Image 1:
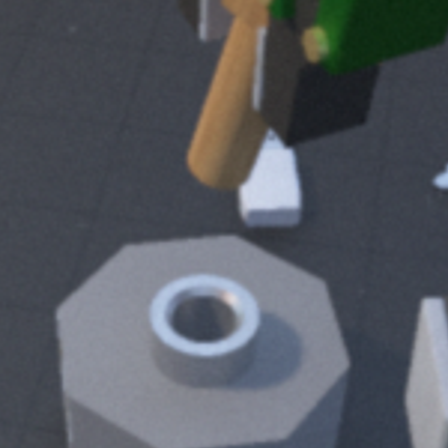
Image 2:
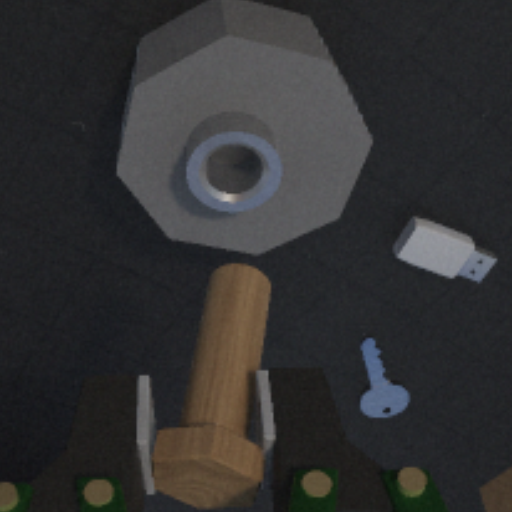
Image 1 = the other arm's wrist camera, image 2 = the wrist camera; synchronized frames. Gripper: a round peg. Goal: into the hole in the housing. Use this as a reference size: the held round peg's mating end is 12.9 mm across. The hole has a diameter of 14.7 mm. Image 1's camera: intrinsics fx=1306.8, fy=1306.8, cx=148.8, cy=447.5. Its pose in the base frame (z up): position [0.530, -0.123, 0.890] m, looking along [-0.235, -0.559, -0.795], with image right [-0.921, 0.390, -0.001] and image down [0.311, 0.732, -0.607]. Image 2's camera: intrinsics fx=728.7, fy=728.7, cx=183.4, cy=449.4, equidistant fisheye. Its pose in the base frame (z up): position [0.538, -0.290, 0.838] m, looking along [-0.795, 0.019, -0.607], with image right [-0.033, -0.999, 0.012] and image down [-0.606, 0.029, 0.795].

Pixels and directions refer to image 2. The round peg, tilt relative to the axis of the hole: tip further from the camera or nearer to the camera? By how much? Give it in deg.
nearer, 7°
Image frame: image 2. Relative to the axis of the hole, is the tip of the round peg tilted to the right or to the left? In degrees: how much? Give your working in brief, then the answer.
Tip at (241, 280)
30 mm back along its center line: (219, 399)
If it were straight, that would be at (251, 386)
The difference has a component of 34.1 px to the left
At about 5.49 px/mm, that's 34.1 / 5.49 = 6.2 mm
Its tail end leans asin(6.2 / 30) = 12° that way, so its tip points to the right
Final answer: right, 12°
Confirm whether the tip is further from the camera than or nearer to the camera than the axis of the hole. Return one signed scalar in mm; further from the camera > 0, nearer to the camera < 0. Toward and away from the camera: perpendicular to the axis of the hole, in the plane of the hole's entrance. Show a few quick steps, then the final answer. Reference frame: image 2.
Image 2: tip at (241, 280), hole at (234, 173)
Image 1: tip at (218, 169), hole at (204, 314)
Let g be the gap along the axis, d the offset away from image 2's camera, and s the offset to the right in image 2
s ≈ -1.4 mm
In image 2 it looks 22.3 mm out along the axis: 0.52 g + 0.86 d + 0.01 s = 22.3
In image 1 it looks 1.3 mm across the axis (right is positive): 0.84 d - 0.54 s = 1.3
Solving: g = 41.8 mm, d = 0.6 mm
Final answer: 0.6
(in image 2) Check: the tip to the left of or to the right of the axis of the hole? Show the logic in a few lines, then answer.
Tip at (241, 280), hole at (234, 173)
Gap along the axis ≈ 42.0 mm
Pushed straight in, it lands at (229, 176)
Its miss has a component of 5.4 px to the left
Scale that way ≈ 3.99 px/mm
Offset = 5.4 / 3.99 = 1.4 mm
Final answer: left
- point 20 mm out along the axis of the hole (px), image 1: (207, 248)
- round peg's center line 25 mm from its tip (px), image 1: (253, 75)
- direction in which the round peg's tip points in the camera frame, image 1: [-0.21, 0.49, 0.84]
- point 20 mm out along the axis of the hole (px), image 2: (239, 217)
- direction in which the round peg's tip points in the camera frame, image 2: [0.18, -0.87, 0.47]
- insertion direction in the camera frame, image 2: [-0.01, -0.79, 0.61]
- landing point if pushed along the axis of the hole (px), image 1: (210, 316)
